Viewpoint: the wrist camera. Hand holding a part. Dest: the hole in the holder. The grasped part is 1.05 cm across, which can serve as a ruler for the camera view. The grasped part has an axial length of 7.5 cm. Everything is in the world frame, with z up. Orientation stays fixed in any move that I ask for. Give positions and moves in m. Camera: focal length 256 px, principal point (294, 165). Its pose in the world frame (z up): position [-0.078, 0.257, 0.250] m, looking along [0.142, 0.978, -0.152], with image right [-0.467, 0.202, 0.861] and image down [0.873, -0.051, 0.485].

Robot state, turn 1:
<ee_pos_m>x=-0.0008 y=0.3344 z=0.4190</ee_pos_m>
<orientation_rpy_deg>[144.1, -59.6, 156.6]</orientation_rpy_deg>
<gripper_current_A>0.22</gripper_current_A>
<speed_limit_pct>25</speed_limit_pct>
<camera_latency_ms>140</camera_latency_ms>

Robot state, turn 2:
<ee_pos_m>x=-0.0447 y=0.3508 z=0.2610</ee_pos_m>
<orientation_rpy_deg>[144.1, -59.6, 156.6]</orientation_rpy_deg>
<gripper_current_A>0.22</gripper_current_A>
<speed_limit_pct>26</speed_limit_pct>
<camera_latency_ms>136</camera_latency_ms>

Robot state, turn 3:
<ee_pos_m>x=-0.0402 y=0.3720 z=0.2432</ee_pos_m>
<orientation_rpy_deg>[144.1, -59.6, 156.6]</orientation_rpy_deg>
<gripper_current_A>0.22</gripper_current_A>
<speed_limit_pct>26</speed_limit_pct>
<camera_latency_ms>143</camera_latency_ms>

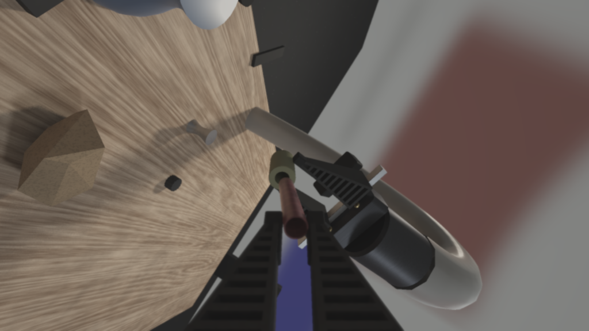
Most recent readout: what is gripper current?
0.22 A

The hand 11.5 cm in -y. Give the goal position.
x=-0.0402 y=0.2570 z=0.2432

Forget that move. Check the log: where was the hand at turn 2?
x=-0.0447 y=0.3508 z=0.2610
